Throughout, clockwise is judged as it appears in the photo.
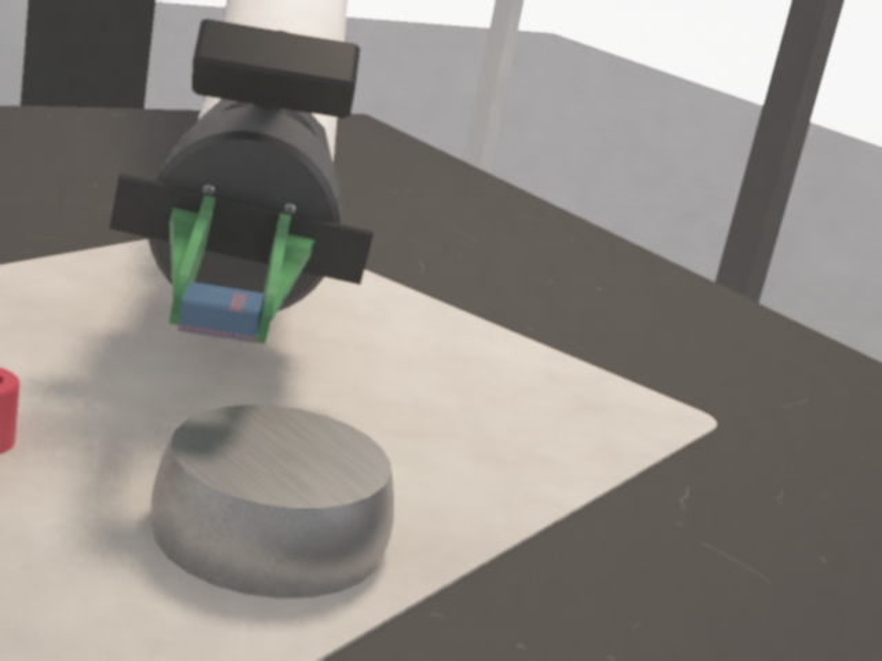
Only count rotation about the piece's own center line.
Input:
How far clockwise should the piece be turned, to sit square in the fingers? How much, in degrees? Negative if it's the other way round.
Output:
4
